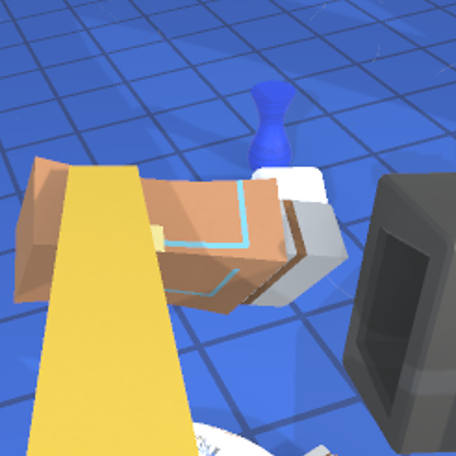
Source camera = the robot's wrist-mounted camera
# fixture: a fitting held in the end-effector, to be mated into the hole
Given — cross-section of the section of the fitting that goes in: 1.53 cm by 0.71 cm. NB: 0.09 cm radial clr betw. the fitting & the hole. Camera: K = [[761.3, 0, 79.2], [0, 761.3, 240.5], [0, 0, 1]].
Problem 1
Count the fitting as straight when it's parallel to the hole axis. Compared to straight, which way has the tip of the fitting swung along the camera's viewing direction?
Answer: Away from the camera
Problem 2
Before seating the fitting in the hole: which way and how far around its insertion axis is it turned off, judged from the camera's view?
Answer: clockwise 37.6°
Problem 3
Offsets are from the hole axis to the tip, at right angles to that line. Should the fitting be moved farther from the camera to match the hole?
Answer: No
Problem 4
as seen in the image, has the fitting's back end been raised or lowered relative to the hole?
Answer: it's been raised.
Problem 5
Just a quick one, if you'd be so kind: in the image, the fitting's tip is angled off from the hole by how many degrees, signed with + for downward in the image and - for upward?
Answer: +5.0°
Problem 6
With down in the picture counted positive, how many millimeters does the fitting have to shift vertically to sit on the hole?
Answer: 6.4 mm
